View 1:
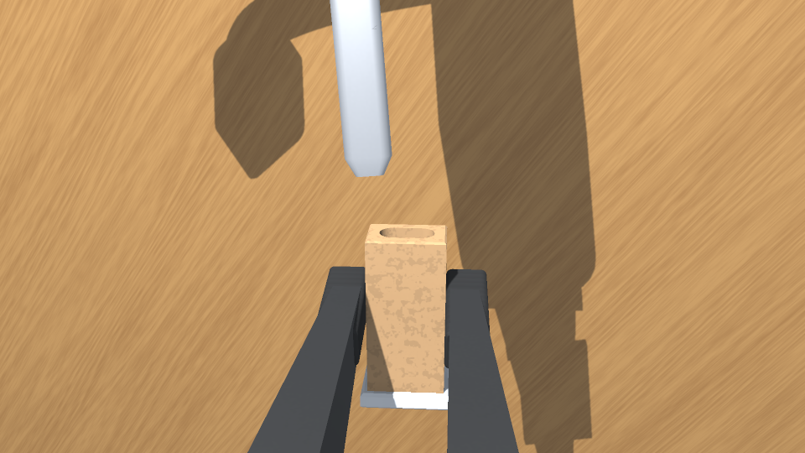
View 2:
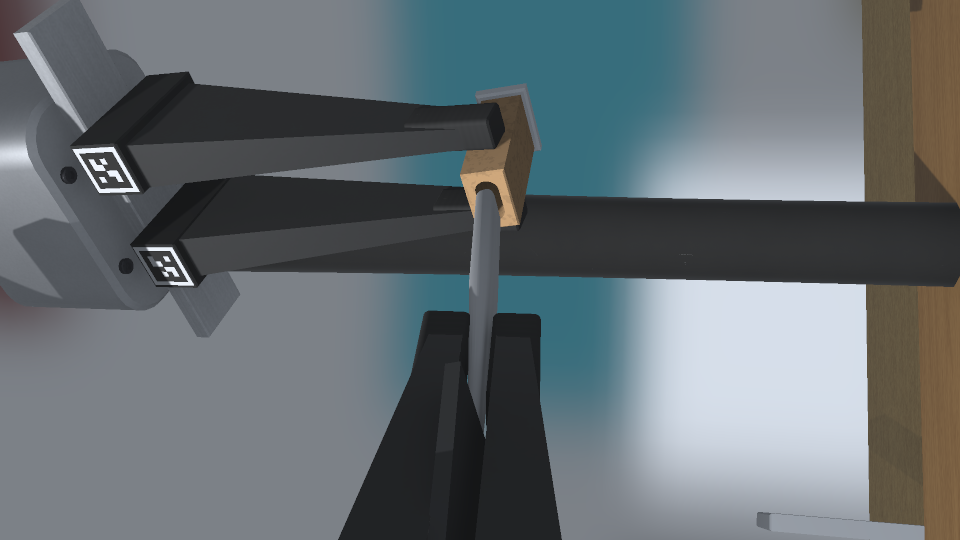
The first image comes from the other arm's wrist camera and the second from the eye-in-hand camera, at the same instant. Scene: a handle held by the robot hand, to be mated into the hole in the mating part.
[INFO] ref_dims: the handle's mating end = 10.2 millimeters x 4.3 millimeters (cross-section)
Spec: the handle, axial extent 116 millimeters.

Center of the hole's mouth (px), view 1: (407, 232)
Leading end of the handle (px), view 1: (369, 175)
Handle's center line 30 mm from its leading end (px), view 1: (357, 31)
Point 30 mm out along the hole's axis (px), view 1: (407, 93)
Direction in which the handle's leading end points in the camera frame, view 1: [0.08, 0.98, 0.21]
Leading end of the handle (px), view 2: (488, 200)
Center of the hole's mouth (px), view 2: (490, 201)
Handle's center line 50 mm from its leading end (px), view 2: (481, 332)
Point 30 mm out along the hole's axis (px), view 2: (471, 279)
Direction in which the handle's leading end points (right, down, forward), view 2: [0.04, -0.56, 0.83]
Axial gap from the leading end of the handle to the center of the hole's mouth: 11.6 mm
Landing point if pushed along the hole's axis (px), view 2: (495, 172)
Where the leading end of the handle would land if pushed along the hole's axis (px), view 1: (370, 226)
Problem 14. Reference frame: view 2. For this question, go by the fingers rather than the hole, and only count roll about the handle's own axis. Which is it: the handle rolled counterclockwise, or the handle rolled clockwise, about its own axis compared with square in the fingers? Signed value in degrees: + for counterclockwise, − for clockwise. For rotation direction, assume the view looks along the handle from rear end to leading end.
13.0
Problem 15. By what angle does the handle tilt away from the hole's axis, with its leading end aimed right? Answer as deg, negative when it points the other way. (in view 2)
-5.0
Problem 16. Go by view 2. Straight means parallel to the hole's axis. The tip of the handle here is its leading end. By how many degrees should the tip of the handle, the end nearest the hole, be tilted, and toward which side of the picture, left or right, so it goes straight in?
5.0° to the right
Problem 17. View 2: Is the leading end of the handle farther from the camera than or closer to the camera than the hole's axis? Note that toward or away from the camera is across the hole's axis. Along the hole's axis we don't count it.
Closer
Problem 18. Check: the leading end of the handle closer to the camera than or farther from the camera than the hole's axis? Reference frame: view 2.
Closer
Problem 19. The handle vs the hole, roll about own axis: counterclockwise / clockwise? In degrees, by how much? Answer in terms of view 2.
Clockwise, 0.7 deg
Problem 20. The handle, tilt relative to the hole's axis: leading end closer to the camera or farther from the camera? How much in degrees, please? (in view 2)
Farther, 7.8 deg
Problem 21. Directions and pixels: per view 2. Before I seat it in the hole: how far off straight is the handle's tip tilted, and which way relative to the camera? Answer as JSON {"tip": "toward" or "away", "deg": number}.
{"tip": "away", "deg": 7.8}
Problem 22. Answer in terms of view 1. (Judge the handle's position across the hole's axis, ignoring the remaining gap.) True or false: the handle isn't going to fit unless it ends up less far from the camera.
True
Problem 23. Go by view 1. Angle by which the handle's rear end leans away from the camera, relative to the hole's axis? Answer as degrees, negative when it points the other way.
8.3
